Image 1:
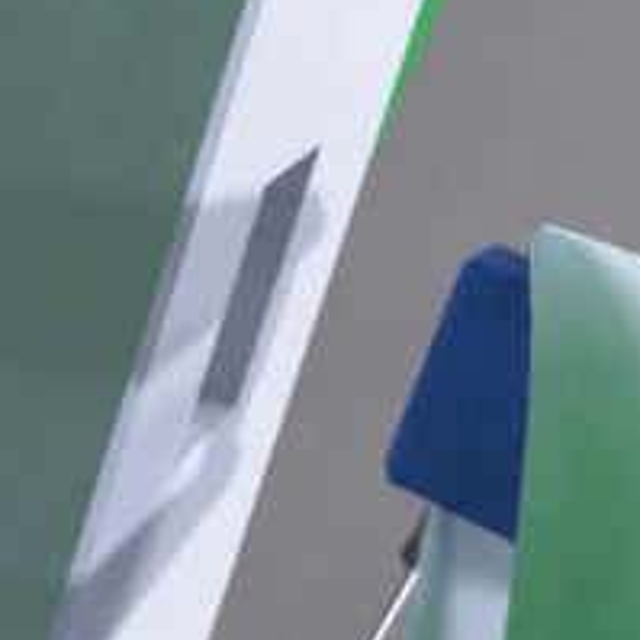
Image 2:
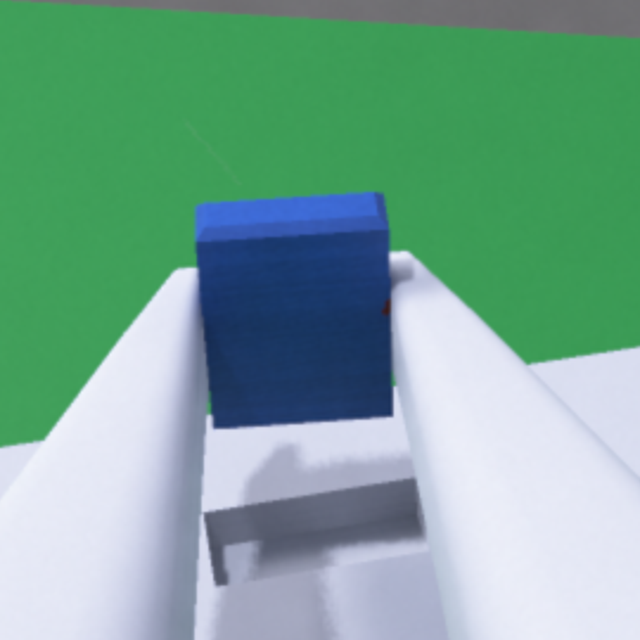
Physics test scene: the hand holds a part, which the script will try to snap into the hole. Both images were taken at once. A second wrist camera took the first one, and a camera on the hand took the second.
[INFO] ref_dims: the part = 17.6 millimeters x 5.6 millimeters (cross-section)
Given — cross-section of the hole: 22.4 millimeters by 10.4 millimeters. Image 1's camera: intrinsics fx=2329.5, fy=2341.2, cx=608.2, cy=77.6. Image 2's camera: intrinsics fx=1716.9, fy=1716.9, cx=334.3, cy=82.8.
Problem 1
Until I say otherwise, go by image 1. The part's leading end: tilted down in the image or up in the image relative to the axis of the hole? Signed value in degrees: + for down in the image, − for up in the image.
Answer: -1
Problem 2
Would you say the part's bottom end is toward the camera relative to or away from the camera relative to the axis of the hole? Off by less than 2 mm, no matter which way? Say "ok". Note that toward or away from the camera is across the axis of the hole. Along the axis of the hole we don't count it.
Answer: Away
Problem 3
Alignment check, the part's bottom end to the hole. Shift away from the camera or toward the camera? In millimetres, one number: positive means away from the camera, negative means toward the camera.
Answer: -3
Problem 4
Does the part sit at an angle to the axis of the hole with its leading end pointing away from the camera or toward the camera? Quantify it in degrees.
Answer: Away, 1 deg
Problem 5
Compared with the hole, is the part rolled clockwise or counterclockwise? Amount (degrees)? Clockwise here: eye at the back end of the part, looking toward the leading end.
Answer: Clockwise, 7 deg
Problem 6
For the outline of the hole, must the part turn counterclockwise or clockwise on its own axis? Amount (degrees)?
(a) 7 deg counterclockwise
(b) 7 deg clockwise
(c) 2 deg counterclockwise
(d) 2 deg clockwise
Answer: a
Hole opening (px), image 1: (249, 302)
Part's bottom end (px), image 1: (431, 356)
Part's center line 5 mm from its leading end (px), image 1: (494, 386)
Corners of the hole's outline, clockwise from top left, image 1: (265, 184), (322, 142), (235, 409), (175, 465)
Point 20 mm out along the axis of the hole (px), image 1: (505, 418)
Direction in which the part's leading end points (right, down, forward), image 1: [-0.90, -0.40, 0.16]
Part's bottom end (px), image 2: (302, 410)
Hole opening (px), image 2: (318, 530)
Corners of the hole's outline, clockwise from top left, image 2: (202, 512), (415, 477), (438, 548), (214, 587)
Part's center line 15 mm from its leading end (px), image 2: (295, 291)
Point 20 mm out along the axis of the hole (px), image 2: (307, 376)
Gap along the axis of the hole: 13 mm
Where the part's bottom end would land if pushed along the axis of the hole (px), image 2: (309, 508)
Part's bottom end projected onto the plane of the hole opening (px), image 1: (268, 282)
